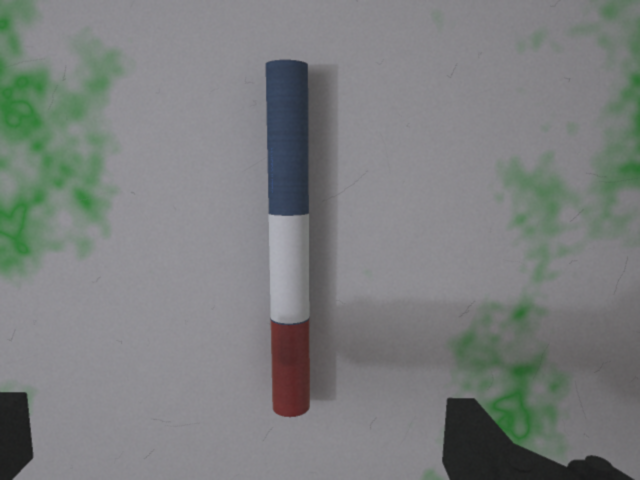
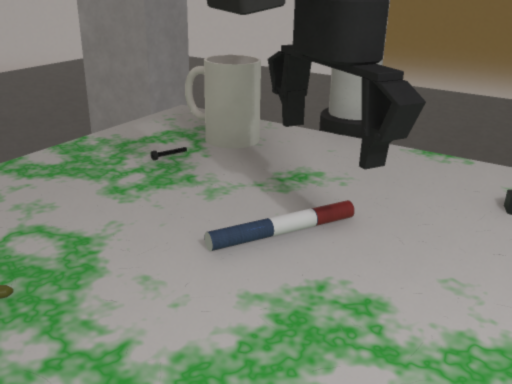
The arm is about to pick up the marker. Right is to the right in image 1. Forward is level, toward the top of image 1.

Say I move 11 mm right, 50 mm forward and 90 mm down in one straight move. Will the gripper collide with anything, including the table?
Yes.

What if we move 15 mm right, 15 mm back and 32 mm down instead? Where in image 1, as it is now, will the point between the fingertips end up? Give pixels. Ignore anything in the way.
(300, 411)

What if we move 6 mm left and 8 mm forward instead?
(214, 400)

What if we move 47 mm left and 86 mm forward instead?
(12, 78)

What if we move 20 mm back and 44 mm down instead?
(261, 406)
